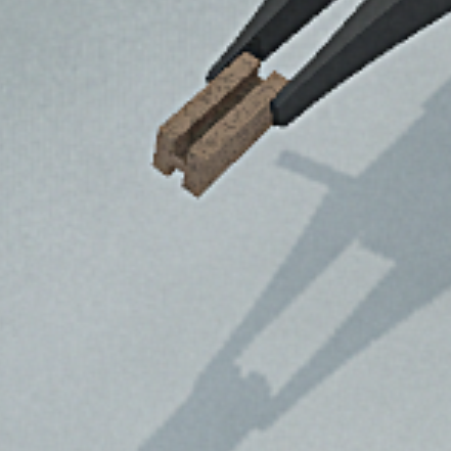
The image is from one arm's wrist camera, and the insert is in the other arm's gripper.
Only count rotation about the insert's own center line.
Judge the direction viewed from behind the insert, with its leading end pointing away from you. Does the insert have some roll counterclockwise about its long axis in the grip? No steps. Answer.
yes
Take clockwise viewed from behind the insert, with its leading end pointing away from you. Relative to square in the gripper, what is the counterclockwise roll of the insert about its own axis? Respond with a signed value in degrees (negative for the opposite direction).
17
